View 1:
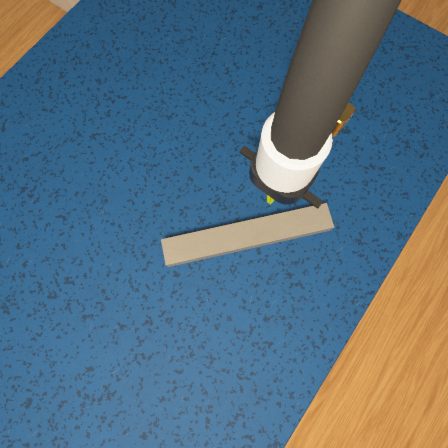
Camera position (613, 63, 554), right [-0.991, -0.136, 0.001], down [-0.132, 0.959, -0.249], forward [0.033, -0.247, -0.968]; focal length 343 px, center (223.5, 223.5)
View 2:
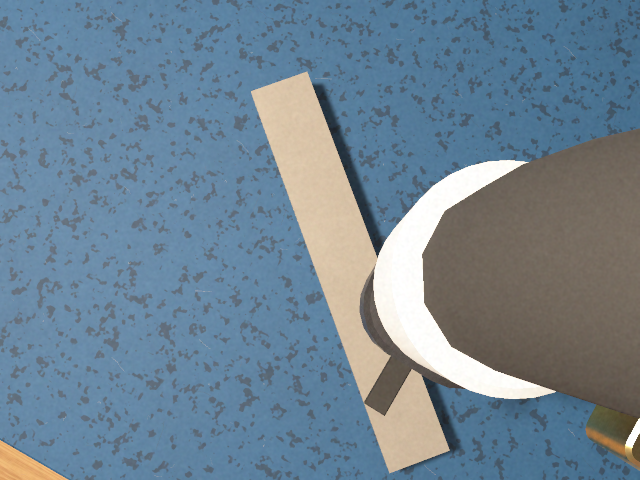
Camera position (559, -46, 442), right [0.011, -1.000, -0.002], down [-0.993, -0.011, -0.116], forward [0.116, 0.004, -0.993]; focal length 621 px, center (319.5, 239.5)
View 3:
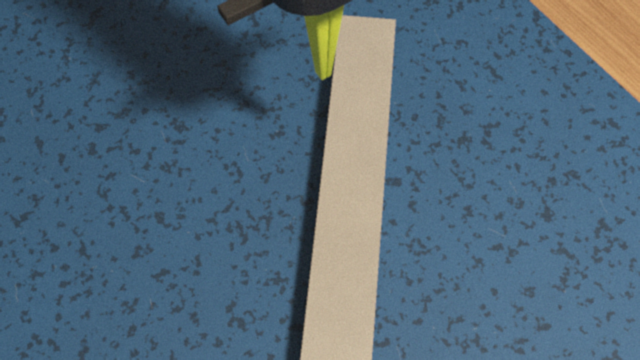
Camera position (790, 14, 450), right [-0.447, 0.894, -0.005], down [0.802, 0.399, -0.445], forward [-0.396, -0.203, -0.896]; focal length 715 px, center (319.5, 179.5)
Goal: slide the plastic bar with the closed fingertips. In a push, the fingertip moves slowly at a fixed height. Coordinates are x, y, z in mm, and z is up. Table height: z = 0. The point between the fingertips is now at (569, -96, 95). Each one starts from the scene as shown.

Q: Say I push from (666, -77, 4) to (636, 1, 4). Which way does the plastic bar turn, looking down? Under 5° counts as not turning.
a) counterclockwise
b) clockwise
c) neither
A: a

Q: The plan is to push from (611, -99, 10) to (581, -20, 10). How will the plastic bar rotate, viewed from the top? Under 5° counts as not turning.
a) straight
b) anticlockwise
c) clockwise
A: b

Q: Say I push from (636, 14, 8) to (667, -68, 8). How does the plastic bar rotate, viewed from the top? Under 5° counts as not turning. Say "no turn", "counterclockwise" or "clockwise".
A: clockwise

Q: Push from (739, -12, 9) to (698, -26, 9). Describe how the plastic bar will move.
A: It slides along with almost no turn.

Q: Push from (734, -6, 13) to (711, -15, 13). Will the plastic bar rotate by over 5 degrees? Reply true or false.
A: false

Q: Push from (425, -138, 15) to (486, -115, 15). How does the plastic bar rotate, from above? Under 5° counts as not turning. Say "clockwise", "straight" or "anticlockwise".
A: straight
